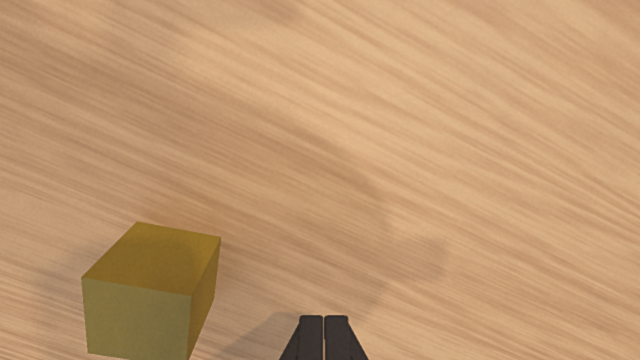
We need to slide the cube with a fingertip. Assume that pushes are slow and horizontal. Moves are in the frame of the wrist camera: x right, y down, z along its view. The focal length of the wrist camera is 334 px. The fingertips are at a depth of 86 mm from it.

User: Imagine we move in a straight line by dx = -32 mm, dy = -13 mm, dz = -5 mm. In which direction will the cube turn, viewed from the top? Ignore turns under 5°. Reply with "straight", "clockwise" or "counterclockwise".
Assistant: counterclockwise
